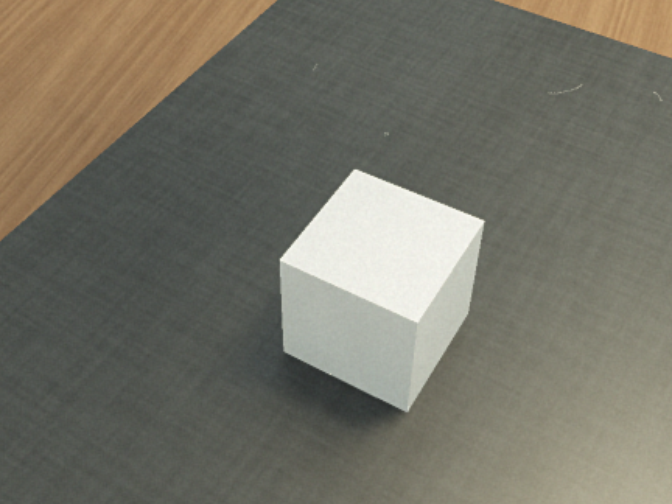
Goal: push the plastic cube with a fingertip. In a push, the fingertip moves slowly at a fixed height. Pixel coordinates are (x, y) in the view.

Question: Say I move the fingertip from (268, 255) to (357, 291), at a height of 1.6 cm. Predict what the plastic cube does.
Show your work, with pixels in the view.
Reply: In the view, it goes mostly right.
The center of mass is at (380, 288). Projected to the push's height, it's at (379, 299).
The push's line passes through the center of mass.
Pushing right, through the center of mass, slides it with almost no turn.
Answer: It slides along with almost no turn.
